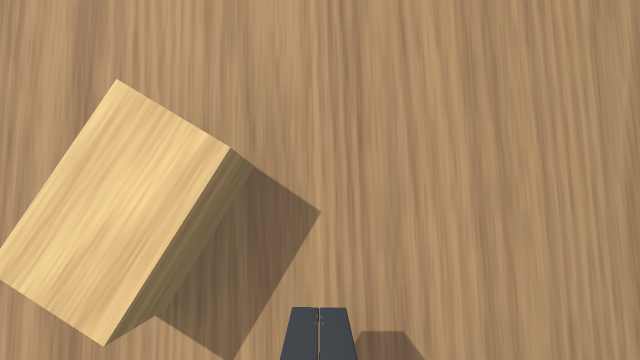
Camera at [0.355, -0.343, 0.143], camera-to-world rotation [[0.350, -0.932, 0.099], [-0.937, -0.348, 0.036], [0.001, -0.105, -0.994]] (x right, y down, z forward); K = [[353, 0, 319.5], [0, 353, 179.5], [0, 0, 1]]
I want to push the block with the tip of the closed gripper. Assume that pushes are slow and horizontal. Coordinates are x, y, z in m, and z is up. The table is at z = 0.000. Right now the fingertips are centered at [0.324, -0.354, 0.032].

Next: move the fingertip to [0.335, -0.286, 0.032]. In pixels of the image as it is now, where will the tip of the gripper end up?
[128, 211]

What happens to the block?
It slides along with almost no turn.

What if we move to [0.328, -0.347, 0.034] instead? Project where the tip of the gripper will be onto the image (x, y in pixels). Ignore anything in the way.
[300, 304]

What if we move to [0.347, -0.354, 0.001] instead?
[339, 246]
